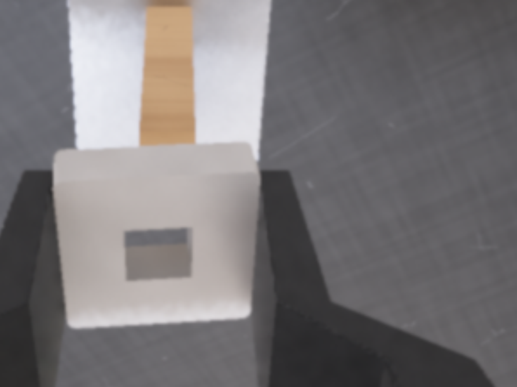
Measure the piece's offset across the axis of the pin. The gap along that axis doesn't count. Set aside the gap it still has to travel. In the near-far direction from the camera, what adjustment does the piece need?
Move it nearer the camera.

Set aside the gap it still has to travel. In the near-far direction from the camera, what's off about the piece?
It's too far from the camera.

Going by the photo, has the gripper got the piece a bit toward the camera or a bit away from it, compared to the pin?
A bit away from the camera, 4 mm.

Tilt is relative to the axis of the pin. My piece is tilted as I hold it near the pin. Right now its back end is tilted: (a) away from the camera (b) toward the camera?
a

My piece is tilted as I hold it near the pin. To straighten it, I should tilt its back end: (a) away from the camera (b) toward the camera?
b

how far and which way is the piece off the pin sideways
2 mm left

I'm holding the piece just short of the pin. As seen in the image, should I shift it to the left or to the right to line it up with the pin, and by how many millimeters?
To the right, 2 mm

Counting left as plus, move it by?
-2 mm

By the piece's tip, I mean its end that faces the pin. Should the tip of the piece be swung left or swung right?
It should be swung right.
